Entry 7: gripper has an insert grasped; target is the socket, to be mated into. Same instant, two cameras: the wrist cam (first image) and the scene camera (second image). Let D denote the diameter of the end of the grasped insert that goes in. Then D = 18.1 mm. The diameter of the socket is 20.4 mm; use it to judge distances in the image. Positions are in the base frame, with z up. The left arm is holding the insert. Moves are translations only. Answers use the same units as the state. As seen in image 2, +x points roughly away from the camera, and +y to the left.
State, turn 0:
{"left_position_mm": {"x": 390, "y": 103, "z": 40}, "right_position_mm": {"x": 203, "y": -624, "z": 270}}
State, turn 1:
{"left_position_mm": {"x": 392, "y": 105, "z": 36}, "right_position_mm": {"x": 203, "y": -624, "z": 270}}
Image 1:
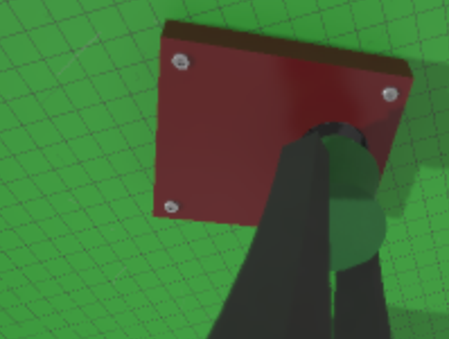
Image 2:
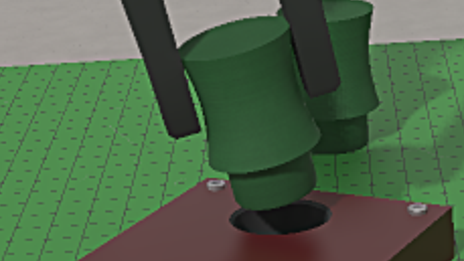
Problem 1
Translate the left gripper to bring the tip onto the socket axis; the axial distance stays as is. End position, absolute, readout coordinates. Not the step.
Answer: {"x": 392, "y": 105, "z": 36}

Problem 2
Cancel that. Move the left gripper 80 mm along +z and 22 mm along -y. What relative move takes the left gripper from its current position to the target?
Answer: {"x": 0, "y": -22, "z": 80}

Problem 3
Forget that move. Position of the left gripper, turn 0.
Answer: {"x": 390, "y": 103, "z": 40}

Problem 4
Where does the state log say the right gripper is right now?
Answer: {"x": 203, "y": -624, "z": 270}
